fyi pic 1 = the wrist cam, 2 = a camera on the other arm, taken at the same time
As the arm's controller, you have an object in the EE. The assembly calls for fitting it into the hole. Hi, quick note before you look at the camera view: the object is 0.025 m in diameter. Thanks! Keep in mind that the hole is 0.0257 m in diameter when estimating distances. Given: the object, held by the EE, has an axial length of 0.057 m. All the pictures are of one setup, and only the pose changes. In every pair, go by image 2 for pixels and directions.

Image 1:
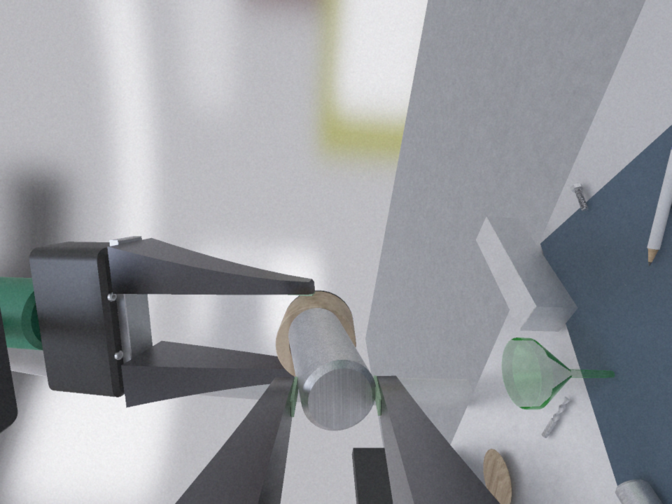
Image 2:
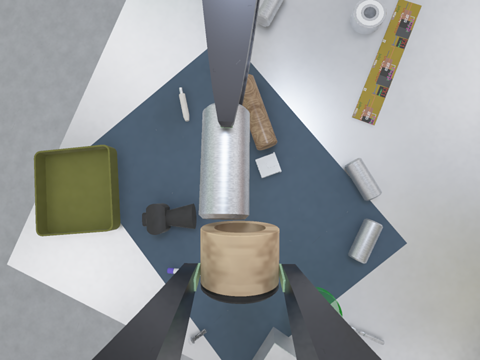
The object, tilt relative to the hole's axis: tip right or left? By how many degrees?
left, 1°
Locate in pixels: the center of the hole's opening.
(239, 227)
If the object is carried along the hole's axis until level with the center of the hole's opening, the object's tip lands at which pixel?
(223, 227)
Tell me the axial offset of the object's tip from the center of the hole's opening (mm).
4 mm

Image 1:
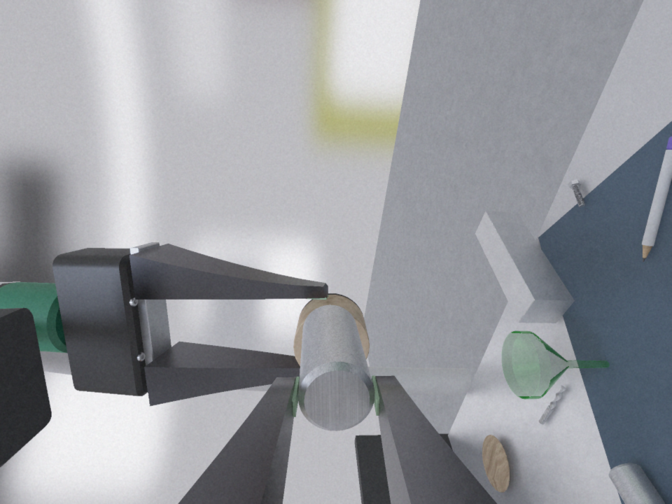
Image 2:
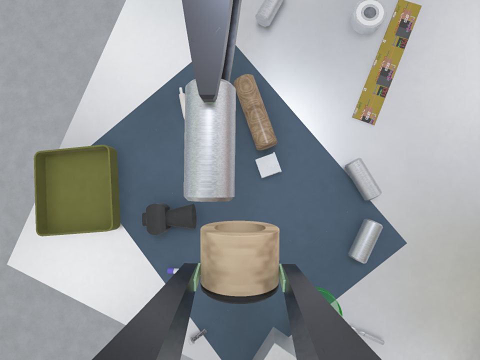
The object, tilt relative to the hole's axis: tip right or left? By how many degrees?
0°
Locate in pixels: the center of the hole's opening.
(239, 227)
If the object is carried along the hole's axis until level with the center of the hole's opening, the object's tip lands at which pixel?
(209, 227)
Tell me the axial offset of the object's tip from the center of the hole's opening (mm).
13 mm

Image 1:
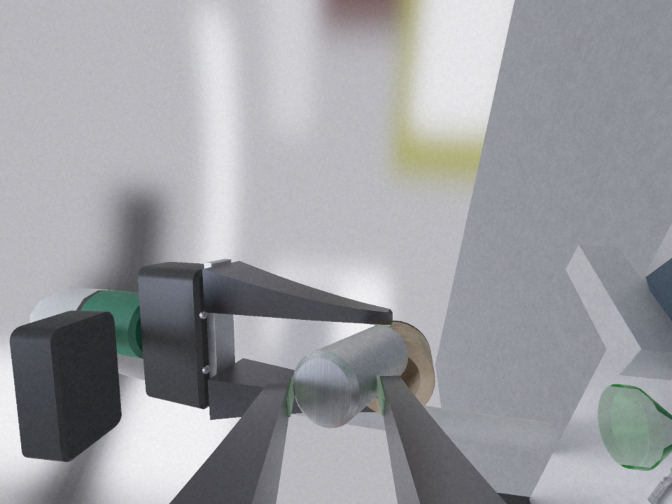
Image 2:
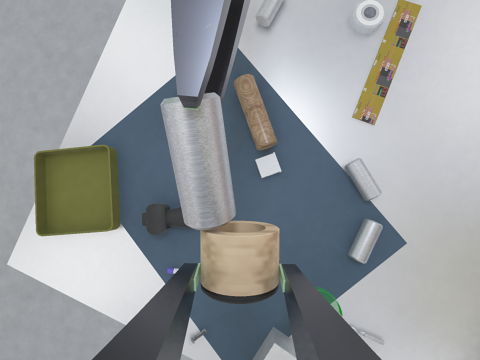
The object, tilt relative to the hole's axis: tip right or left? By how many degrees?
right, 8°
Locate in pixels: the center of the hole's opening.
(239, 227)
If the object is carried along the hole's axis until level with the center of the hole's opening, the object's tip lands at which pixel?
(210, 228)
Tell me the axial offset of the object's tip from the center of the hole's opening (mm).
5 mm

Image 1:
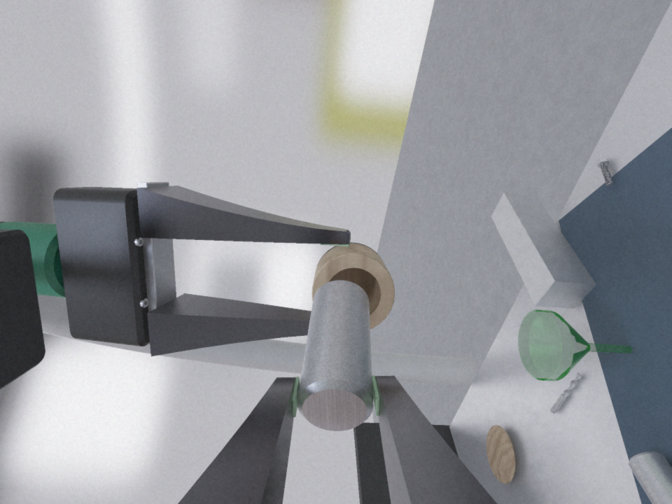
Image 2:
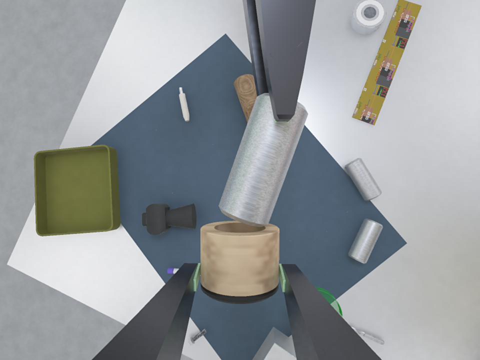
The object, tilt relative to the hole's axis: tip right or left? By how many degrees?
left, 19°
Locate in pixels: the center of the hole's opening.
(239, 227)
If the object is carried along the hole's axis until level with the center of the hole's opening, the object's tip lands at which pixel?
(242, 229)
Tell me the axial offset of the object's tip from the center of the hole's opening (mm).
6 mm
